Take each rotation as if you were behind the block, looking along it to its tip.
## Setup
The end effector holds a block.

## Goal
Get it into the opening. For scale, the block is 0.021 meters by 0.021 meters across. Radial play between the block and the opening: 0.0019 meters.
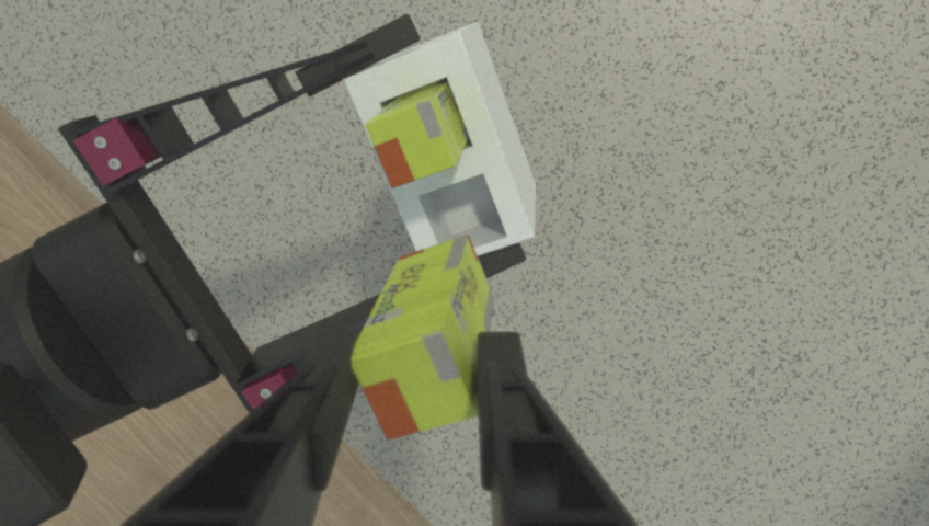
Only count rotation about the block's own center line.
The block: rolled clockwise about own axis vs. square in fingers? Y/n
no
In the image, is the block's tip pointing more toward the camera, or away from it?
away
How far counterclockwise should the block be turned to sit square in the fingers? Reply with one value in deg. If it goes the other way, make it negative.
-21
